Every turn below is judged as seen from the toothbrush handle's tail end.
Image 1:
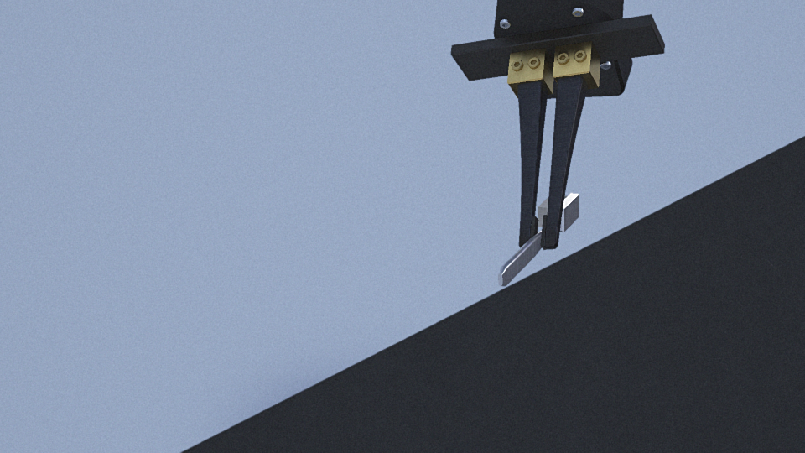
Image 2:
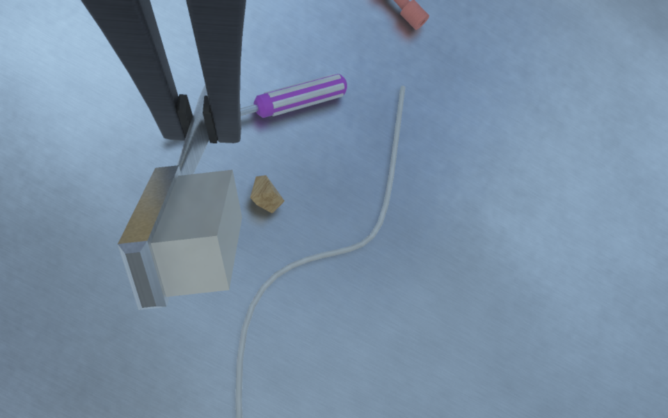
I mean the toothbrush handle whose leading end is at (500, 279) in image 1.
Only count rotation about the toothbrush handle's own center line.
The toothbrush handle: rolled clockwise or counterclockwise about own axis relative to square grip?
counterclockwise
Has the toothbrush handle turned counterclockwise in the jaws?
yes
